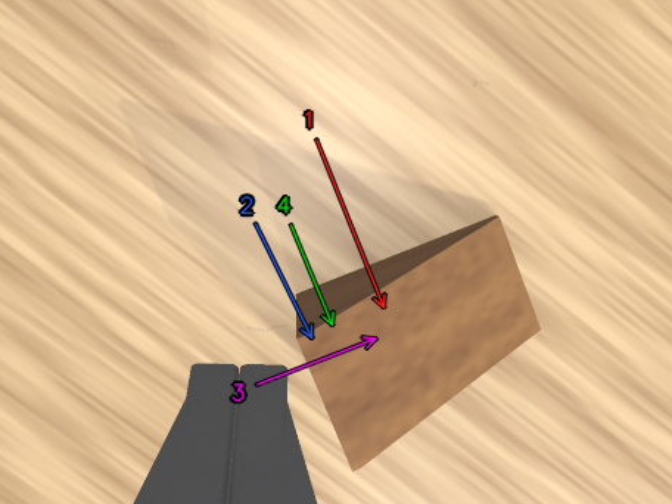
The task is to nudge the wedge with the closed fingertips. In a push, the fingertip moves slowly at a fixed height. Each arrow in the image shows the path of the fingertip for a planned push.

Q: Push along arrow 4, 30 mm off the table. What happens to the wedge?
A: It slides, and turns counterclockwise by about 20° (seen from above).
